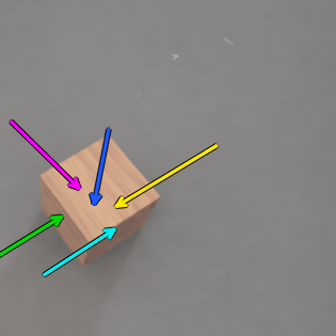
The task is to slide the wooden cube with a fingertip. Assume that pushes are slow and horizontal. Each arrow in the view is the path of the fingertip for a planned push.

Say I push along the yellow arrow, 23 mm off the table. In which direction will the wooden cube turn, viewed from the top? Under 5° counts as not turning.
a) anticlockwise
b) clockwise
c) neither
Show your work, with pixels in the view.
The push goes from (216, 145) to (116, 205).
In the view, it goes mostly left.
The center of mass is at (95, 203). Projected to the push's height, it's at (96, 198).
The push's line passes below the center of mass.
Pushing left, below the center of mass, turns it clockwise.
Answer: b
